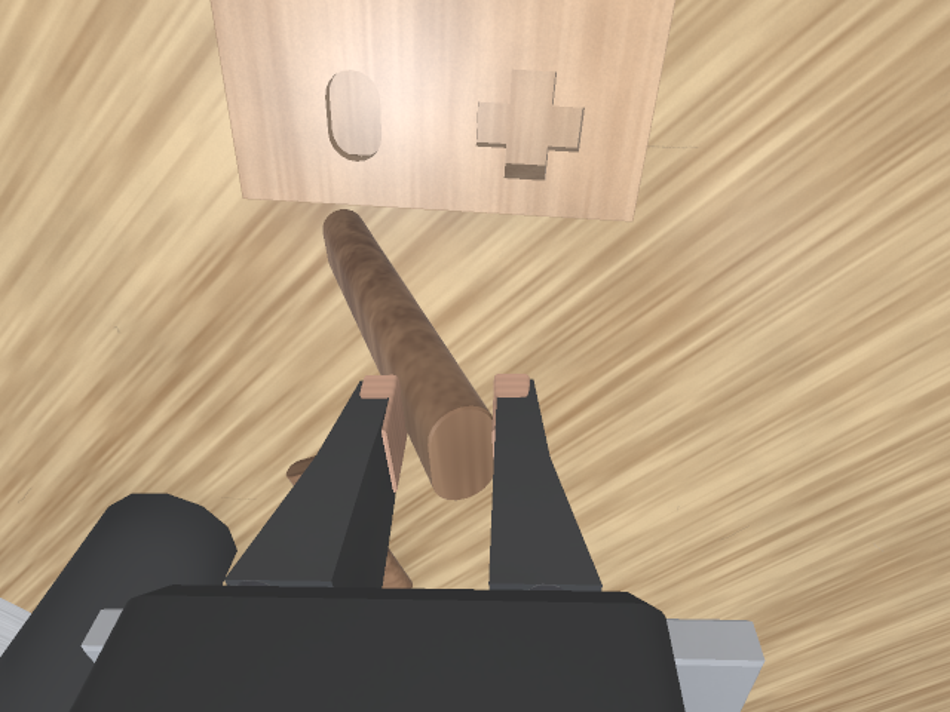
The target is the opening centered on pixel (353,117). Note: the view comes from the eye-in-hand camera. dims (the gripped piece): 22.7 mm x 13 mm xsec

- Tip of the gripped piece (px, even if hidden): (345, 243)
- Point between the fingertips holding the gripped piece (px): (449, 405)
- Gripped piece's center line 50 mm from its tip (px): (386, 316)
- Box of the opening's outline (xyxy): [325, 70, 381, 161]
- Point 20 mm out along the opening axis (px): (338, 133)
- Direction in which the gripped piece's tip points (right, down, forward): [-0.37, -0.51, 0.78]
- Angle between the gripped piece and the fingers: 25°
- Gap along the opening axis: 9 mm
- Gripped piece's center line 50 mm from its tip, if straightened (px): (302, 322)
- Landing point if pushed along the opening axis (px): (351, 232)
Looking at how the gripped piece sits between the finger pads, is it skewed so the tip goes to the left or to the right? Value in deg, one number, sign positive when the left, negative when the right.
24
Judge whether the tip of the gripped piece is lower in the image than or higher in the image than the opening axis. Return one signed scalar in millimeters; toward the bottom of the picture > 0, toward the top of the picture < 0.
36
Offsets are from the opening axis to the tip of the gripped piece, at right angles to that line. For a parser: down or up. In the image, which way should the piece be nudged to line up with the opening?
up
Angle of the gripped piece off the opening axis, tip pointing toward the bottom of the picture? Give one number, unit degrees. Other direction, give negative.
0
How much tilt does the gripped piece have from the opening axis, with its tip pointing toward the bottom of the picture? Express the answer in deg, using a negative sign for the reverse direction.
0
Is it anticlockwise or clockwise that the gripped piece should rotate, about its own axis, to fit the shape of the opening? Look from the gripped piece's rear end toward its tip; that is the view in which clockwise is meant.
Clockwise
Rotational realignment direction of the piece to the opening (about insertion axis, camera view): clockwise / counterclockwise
clockwise
